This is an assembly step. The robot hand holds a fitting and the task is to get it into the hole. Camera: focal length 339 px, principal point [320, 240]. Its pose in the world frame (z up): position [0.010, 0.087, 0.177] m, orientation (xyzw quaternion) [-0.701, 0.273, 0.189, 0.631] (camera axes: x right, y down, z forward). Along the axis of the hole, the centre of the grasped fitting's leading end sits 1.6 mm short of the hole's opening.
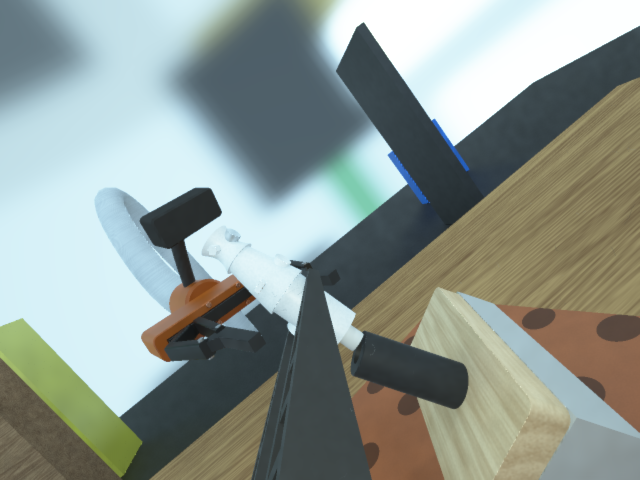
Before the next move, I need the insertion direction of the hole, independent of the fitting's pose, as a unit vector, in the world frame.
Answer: [0.54, -0.14, -0.83]
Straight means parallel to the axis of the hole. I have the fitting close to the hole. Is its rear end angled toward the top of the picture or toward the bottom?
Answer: Top
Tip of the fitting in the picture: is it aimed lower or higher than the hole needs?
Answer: lower
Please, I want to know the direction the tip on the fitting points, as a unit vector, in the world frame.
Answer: [0.28, -0.22, -0.93]
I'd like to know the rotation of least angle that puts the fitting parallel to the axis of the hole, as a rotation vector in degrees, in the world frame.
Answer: [3, -16, 5]
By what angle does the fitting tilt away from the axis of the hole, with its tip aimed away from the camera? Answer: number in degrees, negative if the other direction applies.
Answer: -1
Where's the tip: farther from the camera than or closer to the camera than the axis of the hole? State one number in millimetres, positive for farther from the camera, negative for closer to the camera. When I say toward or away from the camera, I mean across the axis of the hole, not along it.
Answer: -2.3
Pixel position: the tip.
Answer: [357, 342]
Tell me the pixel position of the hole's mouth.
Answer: [357, 352]
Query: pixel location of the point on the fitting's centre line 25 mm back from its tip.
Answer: [306, 306]
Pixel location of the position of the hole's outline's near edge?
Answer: [360, 353]
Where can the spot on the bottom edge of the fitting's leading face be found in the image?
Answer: [352, 350]
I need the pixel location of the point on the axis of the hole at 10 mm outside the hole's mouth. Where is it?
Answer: [334, 344]
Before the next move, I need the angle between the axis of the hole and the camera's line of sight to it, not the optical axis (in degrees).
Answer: 78
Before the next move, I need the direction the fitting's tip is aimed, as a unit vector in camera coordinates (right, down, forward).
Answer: [0.82, 0.57, -0.07]
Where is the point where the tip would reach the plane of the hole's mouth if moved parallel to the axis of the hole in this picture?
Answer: [361, 343]
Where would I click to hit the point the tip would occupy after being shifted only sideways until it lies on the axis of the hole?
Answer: [354, 351]
